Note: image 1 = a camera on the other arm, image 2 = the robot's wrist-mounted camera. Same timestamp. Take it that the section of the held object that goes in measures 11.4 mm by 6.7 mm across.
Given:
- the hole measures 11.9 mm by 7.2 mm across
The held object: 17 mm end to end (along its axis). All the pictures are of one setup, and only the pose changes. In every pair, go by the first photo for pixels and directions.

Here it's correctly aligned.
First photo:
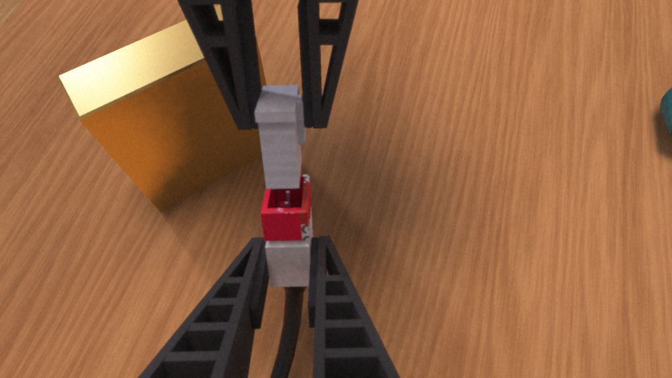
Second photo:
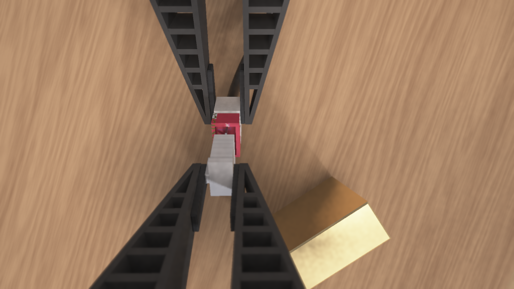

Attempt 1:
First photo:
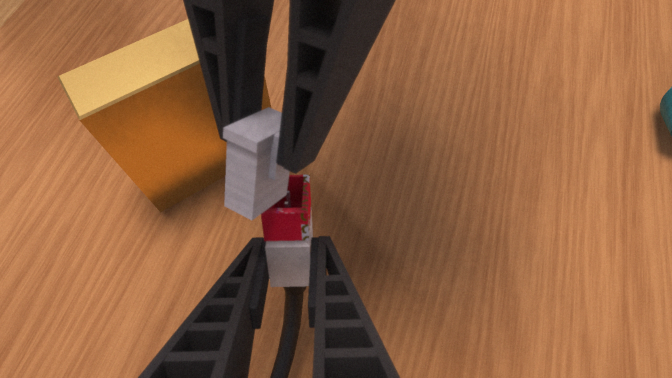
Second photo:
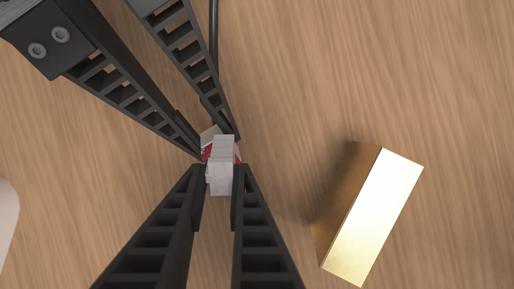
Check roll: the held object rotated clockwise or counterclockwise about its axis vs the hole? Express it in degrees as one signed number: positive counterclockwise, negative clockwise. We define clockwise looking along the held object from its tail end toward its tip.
-30

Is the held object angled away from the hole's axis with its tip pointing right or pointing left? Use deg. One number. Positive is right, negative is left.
-10

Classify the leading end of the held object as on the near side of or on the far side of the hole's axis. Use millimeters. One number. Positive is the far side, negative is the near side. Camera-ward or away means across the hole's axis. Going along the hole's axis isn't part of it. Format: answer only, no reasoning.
-6.6
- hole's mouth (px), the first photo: (286, 191)
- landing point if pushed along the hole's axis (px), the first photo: (258, 213)
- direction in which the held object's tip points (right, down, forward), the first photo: [-0.17, 0.82, 0.55]

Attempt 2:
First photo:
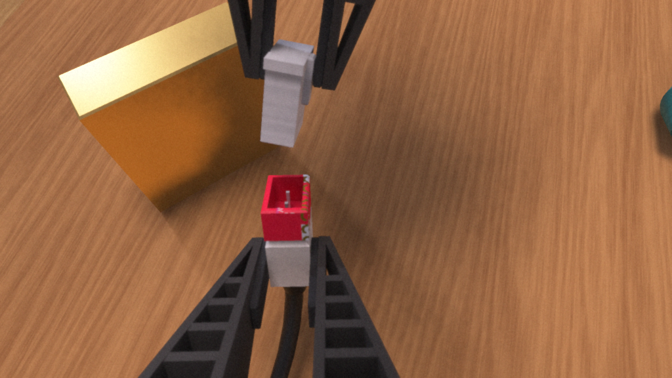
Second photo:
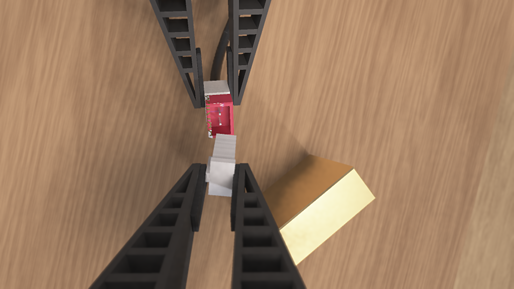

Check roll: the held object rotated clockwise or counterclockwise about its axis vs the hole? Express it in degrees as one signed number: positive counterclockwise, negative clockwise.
-7

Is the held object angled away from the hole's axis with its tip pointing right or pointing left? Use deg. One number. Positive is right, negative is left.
-10

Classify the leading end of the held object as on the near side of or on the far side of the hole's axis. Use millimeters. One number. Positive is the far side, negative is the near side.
4.1
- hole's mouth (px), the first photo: (286, 191)
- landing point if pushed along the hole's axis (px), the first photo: (286, 181)
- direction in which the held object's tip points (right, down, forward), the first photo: [-0.16, 0.82, 0.55]

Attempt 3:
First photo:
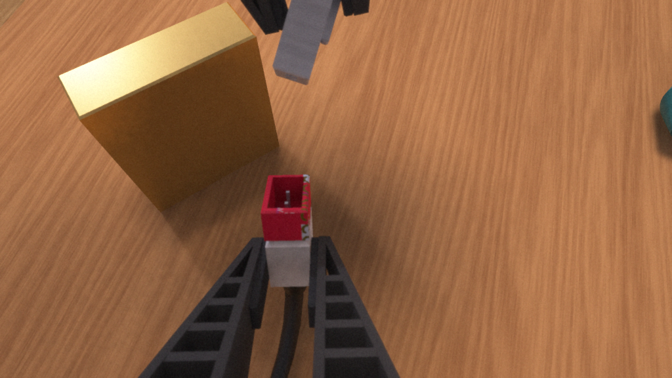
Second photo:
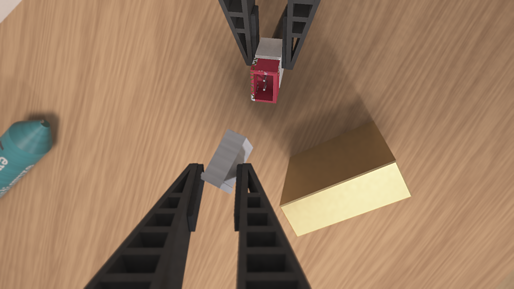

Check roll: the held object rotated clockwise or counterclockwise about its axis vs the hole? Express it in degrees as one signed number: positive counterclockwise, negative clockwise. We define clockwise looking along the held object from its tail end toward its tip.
0

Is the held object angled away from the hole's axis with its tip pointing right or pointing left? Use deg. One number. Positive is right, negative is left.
-21
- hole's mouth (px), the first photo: (286, 191)
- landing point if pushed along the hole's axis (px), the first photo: (299, 190)
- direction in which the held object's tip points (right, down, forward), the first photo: [-0.29, 0.95, 0.11]

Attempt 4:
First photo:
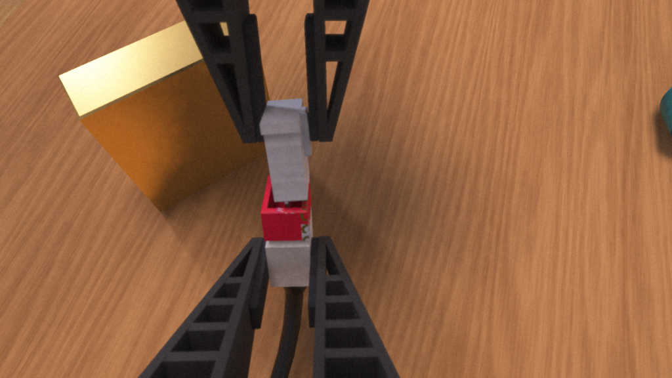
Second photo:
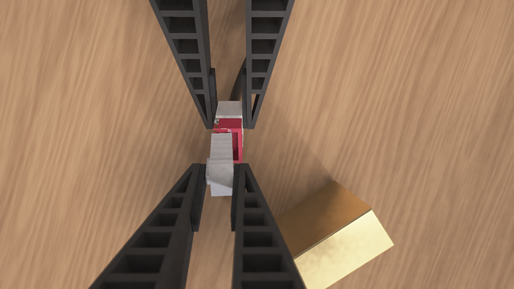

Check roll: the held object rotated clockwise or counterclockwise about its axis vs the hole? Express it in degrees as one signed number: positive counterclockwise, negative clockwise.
0

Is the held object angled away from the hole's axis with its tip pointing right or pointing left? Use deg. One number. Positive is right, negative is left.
3

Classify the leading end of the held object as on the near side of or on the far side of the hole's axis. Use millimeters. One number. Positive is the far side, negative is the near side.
-1.7
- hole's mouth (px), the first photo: (286, 191)
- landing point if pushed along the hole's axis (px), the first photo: (293, 195)
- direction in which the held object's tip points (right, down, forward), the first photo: [0.07, 0.86, 0.51]
